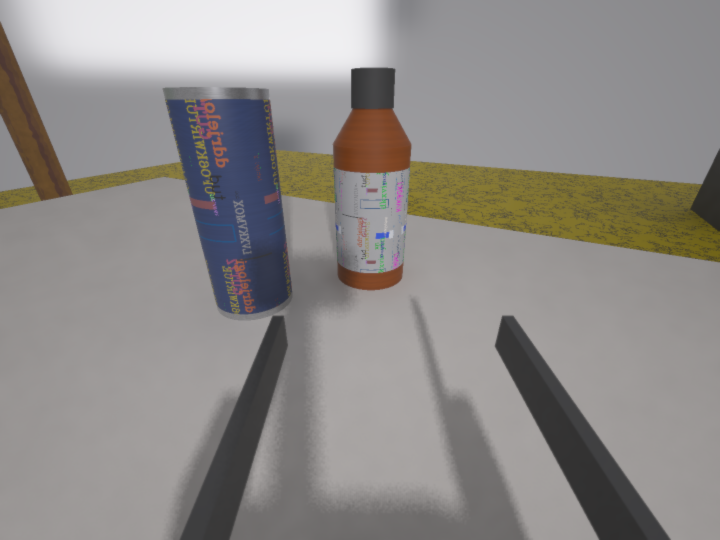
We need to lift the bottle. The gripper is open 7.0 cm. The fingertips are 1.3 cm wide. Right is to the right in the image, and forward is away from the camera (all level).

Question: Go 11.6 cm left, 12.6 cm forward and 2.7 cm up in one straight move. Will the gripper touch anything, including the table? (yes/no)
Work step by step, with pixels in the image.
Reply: Path of the gripper's tip: (391, 331) to (195, 172)
Height above the table: 6.1 cm to 8.8 cm
After 14.6 cm, a finger hits the can at (270, 175).
Answer: yes
